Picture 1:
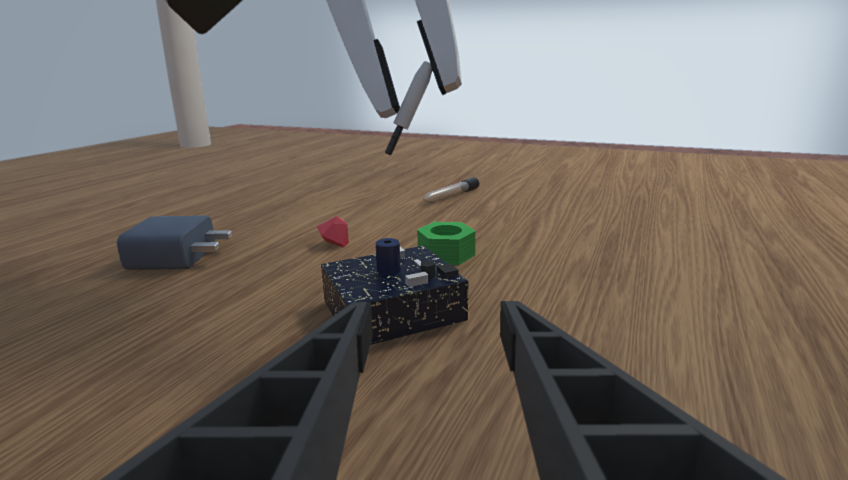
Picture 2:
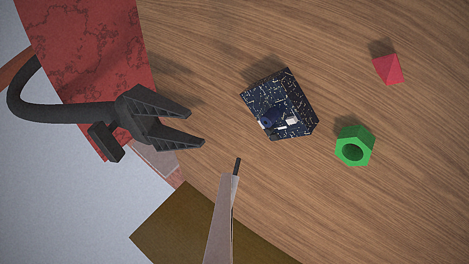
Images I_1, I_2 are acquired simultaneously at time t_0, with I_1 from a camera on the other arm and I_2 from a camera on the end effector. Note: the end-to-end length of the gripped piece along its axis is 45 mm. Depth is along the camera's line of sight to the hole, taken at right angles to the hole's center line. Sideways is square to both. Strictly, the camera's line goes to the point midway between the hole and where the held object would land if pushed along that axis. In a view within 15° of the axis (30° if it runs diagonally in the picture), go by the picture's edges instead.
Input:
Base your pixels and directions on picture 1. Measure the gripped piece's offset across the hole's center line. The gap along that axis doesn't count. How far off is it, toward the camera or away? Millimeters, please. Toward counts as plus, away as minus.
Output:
-2.5 mm
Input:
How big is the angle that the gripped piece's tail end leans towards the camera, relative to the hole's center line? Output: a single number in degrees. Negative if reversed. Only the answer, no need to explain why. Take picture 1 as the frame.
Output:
-12
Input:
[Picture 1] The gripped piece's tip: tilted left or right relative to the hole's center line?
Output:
Left
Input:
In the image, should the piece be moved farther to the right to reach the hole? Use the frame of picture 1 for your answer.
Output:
No
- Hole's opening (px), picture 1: (387, 241)
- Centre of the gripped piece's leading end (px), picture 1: (387, 154)
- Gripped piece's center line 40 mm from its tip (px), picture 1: (424, 73)
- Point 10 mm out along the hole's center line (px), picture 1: (386, 222)
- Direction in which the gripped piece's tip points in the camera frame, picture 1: [-0.42, 0.90, 0.09]
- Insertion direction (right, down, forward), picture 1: [0.02, 0.94, 0.34]
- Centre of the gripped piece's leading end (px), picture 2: (238, 158)
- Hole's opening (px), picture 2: (265, 122)
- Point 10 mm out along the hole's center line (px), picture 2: (259, 129)
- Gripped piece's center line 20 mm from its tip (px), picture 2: (232, 183)
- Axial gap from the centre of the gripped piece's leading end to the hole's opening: 42.2 mm
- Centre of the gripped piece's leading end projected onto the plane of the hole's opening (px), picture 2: (268, 124)
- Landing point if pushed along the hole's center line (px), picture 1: (391, 239)
